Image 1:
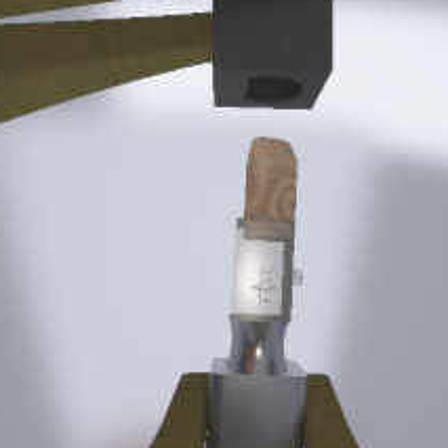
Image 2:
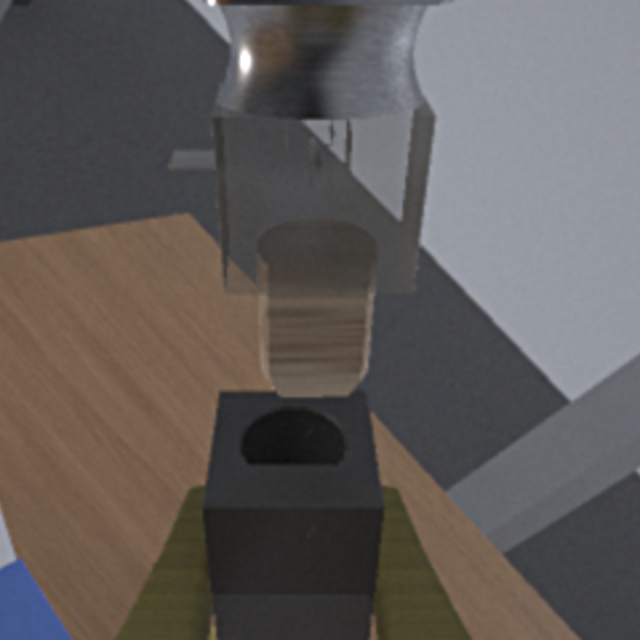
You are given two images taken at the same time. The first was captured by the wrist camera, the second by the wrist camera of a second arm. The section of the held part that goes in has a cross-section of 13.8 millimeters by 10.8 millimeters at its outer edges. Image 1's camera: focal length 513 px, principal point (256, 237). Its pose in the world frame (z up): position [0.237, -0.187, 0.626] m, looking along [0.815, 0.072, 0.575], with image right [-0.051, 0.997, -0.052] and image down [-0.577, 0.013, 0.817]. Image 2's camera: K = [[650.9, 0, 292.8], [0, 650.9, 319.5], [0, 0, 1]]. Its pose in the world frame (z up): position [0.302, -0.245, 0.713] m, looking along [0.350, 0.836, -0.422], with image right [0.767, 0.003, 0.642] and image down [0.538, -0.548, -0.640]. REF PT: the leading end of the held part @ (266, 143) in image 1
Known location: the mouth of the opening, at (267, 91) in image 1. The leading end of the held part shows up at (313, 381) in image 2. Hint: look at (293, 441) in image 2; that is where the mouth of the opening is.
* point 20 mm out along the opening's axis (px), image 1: (267, 184)
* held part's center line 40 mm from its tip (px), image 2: (321, 67)
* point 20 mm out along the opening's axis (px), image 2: (293, 322)
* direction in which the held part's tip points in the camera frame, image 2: [0.00, 0.82, 0.58]
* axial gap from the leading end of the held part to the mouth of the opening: 10.7 mm
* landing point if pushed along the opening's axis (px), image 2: (312, 441)
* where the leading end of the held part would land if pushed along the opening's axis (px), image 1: (266, 95)

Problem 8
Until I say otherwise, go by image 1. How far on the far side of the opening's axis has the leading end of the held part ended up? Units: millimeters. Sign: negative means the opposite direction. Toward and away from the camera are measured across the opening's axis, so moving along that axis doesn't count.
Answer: 2.7

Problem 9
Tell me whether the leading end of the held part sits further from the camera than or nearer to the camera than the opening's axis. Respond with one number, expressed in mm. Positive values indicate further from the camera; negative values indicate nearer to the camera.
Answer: 2.7

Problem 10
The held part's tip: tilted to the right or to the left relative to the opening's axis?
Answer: right
